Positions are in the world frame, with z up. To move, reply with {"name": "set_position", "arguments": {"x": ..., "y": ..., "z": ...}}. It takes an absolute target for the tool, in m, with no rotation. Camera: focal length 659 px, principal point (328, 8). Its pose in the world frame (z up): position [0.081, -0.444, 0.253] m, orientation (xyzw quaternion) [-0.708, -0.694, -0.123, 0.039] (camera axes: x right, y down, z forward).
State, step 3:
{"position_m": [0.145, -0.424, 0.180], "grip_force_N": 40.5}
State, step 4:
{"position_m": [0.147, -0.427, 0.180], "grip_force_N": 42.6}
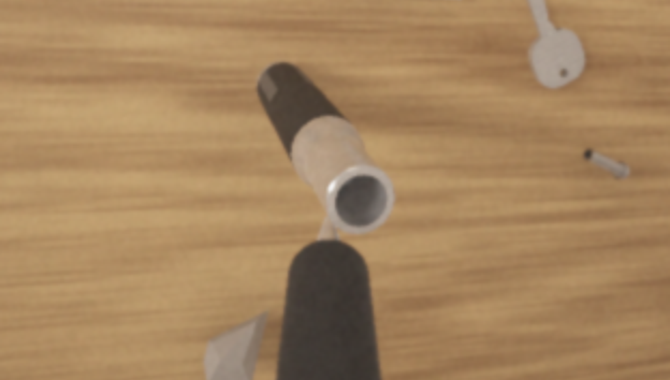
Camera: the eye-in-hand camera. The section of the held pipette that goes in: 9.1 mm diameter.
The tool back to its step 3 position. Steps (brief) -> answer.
Now at [0.147, -0.427, 0.180]
Move by [-0.002, 0.003, 0.000]
x: 0.147 - 0.002 = 0.145
y: -0.427 + 0.003 = -0.424
z: 0.180 + 0.000 = 0.180
Answer: {"name": "set_position", "arguments": {"x": 0.145, "y": -0.424, "z": 0.180}}
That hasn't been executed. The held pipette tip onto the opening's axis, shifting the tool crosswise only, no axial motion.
{"name": "set_position", "arguments": {"x": 0.143, "y": -0.419, "z": 0.180}}
